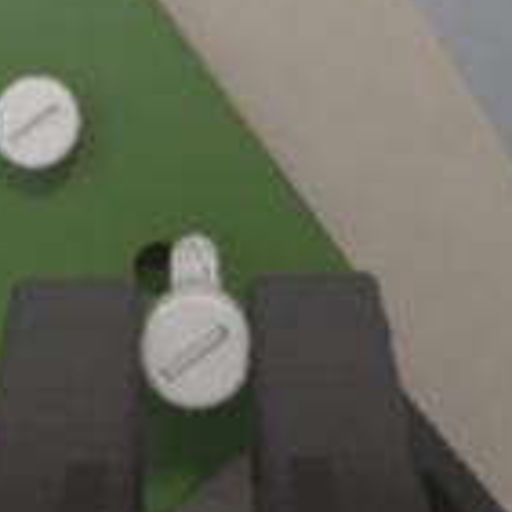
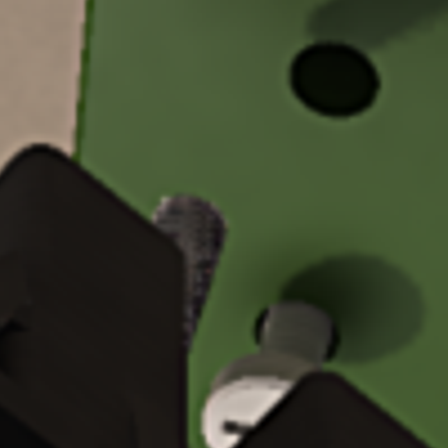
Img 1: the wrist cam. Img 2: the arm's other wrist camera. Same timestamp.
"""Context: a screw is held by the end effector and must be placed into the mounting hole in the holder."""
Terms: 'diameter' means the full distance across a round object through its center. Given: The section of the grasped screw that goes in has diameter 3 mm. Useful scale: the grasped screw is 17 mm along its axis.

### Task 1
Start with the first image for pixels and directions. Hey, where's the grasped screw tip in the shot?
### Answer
[194, 259]
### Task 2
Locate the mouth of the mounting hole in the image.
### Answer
[160, 269]
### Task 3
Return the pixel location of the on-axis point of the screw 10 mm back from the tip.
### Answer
[195, 309]
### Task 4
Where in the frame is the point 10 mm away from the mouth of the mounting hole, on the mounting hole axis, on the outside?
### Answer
[156, 315]
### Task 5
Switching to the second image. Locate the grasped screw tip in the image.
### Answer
[190, 223]
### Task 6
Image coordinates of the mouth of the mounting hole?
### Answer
[334, 80]
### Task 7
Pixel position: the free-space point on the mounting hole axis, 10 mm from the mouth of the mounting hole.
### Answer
[290, 227]
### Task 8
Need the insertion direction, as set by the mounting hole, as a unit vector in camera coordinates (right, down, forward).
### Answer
[0.10, -0.55, 0.83]
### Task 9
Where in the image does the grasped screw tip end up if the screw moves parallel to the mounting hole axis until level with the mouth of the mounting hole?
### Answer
[238, 85]
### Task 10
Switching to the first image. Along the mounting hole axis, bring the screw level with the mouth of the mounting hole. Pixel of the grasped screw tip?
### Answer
[193, 221]
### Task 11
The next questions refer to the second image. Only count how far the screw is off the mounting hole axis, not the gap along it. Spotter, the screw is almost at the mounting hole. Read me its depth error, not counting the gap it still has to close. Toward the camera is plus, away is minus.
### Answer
-1.7 mm
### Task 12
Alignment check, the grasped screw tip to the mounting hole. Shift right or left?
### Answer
right
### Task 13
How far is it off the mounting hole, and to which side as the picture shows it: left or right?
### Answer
3.6 mm to the left
